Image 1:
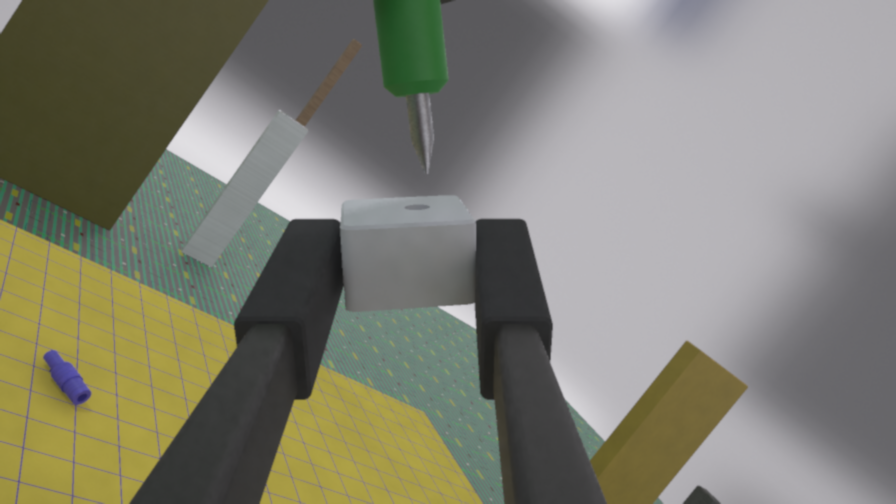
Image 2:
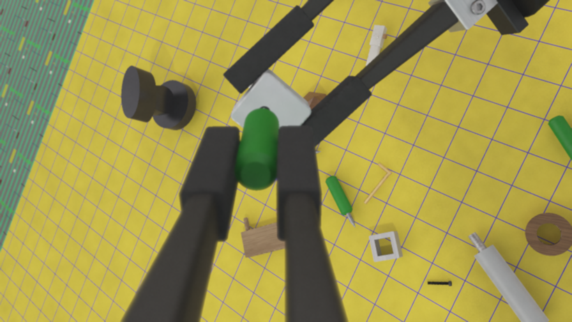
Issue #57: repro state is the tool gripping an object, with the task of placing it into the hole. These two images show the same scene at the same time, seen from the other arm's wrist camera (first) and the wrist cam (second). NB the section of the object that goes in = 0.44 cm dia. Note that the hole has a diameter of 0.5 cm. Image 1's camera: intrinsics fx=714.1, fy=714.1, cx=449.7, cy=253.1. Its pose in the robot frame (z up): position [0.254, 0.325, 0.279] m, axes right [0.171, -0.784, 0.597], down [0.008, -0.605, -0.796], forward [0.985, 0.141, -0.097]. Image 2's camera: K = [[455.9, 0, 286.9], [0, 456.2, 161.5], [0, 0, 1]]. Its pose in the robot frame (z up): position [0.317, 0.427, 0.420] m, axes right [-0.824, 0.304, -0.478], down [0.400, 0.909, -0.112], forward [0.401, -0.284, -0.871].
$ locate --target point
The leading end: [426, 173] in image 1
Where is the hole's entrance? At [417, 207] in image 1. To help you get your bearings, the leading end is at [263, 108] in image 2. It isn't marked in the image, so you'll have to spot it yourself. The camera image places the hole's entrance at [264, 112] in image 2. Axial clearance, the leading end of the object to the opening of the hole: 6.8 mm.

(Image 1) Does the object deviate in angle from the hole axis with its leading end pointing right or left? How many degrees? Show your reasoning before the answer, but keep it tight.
Leading end at [426, 173]
20 mm back along its center line: [414, 66]
If it were straight, that would be at [423, 65]
The difference has a component of 9.4 px left
At about 5.44 px/mm, that's 9.4 / 5.44 = 1.7 mm
Its tail end leans asin(1.7 / 20) = 5° that way, so its leading end points right
Answer: right, 5 deg

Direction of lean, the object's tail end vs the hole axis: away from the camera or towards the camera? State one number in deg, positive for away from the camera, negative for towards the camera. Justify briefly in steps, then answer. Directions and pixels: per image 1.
If it were straight, the object would be seen about 80° from end-on
It's seen about 87° from end-on
Its tail end leans 87 - 80 = 7° away from the camera, so its leading end points towards the camera
Answer: 7

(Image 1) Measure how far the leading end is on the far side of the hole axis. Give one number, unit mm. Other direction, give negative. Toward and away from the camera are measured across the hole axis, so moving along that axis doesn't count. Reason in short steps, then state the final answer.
Leading end at [426, 173], hole at [417, 207]
Gap along the axis ≈ 6.8 mm
Pushed straight in, it lands at [427, 209]
Its miss has a component of 2.1 px towards the camera
Scale that way ≈ 1.13 px/mm
Offset = 2.1 / 1.13 = 1.9 mm
Answer: -1.9
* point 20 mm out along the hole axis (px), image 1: [413, 102]
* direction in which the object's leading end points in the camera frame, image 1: [0.11, 0.98, 0.16]
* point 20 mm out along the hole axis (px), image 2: [263, 123]
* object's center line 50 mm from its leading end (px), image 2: [256, 167]
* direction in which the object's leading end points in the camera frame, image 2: [-0.01, -0.44, 0.90]
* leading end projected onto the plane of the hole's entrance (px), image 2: [264, 105]
